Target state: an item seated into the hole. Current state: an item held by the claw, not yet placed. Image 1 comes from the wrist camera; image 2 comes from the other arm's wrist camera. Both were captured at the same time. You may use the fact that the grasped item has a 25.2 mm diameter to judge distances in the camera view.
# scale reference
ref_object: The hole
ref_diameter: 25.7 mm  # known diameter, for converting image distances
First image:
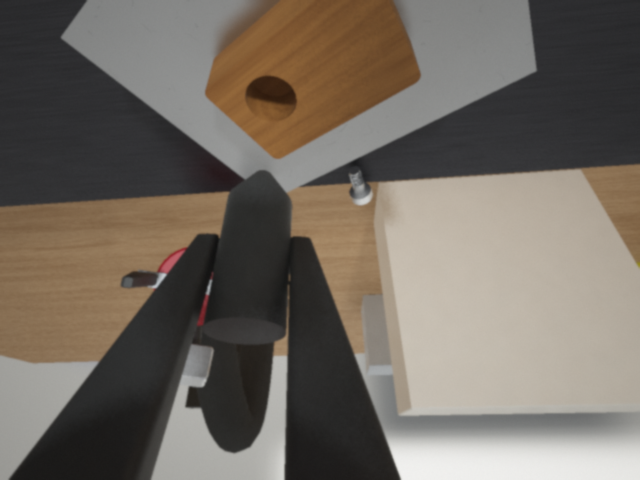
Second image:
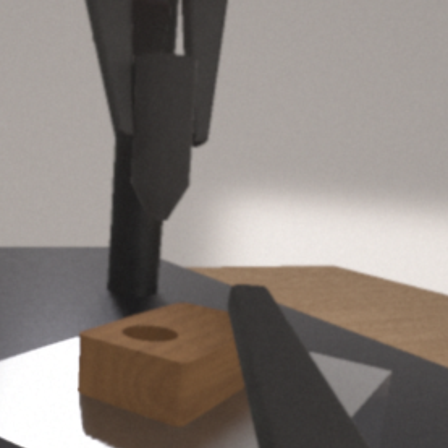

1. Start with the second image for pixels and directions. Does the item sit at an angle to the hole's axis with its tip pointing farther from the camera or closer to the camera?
closer

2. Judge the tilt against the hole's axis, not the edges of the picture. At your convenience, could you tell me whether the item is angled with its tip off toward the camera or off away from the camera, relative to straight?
Toward
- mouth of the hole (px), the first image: (271, 100)
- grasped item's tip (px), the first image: (263, 176)
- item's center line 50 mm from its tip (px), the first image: (250, 285)
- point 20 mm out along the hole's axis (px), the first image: (268, 126)
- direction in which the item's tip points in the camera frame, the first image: [0.00, -0.83, 0.56]
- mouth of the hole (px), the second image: (150, 333)
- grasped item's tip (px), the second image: (158, 219)
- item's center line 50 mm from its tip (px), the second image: (164, 99)
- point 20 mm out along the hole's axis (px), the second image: (153, 289)
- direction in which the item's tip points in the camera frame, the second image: [-0.05, 0.98, 0.17]
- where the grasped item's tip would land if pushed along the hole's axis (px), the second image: (149, 333)
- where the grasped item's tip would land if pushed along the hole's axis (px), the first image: (270, 100)

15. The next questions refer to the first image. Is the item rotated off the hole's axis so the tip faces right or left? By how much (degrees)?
right, 1°
